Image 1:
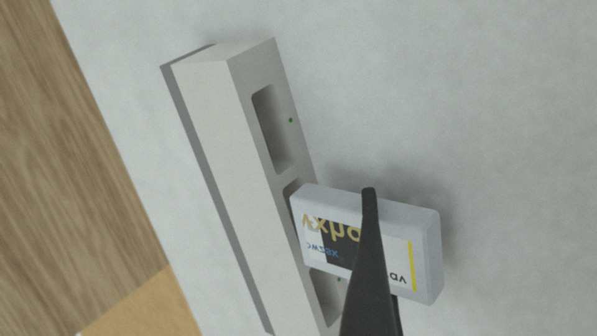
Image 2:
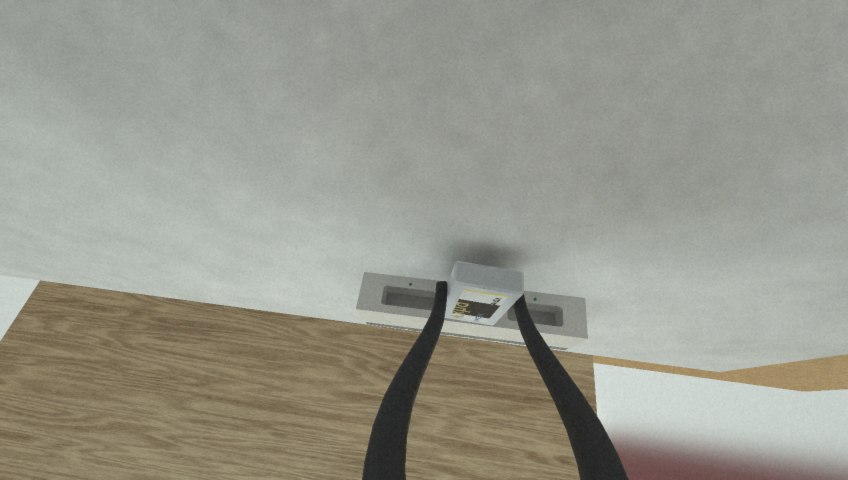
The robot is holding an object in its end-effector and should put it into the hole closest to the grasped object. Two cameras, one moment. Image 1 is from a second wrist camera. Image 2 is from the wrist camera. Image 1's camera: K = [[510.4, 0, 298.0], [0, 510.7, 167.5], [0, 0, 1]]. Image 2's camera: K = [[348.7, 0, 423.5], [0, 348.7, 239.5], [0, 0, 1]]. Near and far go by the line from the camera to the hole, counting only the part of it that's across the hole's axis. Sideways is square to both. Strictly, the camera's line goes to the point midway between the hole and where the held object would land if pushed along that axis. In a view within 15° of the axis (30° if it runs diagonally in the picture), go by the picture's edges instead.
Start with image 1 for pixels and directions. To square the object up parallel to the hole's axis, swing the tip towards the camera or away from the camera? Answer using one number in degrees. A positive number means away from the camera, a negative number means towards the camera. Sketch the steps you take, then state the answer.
Tip at [304, 224]
50 mm back along its center line: [419, 255]
If it were straight, that would be at [413, 248]
The difference has a component of 8.2 px away from the camera
At about 1.45 px/mm, that's 8.2 / 1.45 = 5.7 mm
Its back end leans asin(5.7 / 50) = 7° that way, so its tip points towards the camera
So: +7

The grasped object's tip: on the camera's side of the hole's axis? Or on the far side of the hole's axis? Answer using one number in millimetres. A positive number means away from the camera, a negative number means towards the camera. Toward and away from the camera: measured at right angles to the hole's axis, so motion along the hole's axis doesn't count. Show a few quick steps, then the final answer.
Image 1: tip at [304, 224], hole at [302, 217]
Image 2: tip at [467, 312], hole at [470, 305]
Let g be the gap along the axis, d the offset away from image 1's camera, and s the offset downward in image 1
s ≈ 2.6 mm
In image 1 it looks 1.2 mm out along the axis: 0.75 g + 0.66 d - 0.01 s = 1.2
In image 2 it looks -4.6 mm out along the axis: 0.29 g + 0.84 d - 0.46 s = -4.6
Solving: g = 7.5 mm, d = -6.6 mm
So: -6.6

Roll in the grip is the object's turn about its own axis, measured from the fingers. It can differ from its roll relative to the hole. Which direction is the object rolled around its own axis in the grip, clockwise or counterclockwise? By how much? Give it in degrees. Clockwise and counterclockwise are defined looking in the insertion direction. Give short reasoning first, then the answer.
Across its tip, its midline runs from [297, 190] to [311, 255]
Square in the fingers, that would run from [296, 191] to [311, 254]
So it's rolled about 2° clockwise
So: 2 deg clockwise

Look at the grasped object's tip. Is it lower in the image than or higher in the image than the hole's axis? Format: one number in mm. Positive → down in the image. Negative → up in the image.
+2.6
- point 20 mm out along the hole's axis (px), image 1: [339, 225]
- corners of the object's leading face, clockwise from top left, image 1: [289, 197], [304, 184], [318, 248], [304, 262]
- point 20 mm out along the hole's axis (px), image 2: [473, 296]
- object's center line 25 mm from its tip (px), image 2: [475, 298]
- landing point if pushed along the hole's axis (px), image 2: [466, 315]
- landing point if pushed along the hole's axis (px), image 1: [291, 221]

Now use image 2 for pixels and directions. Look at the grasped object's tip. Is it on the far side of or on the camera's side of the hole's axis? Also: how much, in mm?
7.0 mm to the camera's side

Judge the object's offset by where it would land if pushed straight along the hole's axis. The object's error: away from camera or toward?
Toward the camera.

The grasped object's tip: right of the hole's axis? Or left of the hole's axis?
left

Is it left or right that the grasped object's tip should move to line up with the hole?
right
